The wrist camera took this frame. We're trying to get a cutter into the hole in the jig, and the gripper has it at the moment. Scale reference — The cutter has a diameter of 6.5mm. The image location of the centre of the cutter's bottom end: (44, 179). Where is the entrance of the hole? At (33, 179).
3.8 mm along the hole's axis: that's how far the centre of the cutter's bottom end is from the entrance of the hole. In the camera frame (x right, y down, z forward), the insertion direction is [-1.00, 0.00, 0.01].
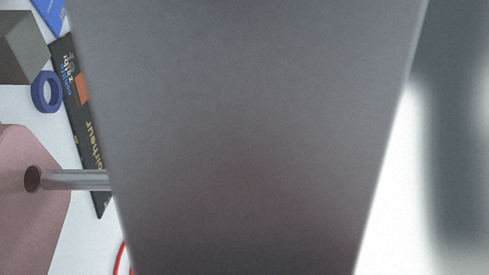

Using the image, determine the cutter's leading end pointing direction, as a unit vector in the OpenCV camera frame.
[-1.00, 0.00, 0.00]

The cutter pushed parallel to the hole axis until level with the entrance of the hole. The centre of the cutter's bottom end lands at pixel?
(31, 179)

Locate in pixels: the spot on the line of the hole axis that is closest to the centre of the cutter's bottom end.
(45, 179)

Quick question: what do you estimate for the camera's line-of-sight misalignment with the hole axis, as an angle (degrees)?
59°

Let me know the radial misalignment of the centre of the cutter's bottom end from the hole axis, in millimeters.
0.8 mm
